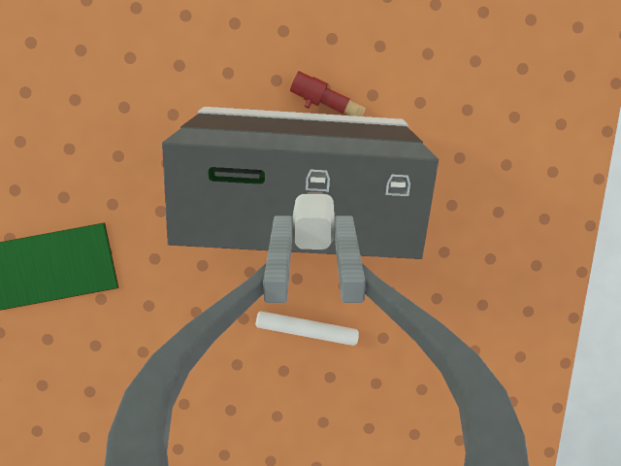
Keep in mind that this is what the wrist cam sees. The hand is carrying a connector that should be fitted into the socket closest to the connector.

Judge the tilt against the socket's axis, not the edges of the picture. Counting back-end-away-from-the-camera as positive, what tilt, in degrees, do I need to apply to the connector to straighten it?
2.0 degrees
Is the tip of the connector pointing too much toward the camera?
No
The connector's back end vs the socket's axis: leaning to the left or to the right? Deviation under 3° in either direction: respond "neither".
neither
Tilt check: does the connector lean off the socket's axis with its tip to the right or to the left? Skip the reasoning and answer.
right
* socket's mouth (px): [317, 180]
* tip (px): [314, 201]
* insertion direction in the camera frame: [0.00, -0.38, 0.92]
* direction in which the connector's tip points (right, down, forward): [0.03, -0.35, 0.94]
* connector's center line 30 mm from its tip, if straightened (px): [316, 230]
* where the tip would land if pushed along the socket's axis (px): [314, 181]
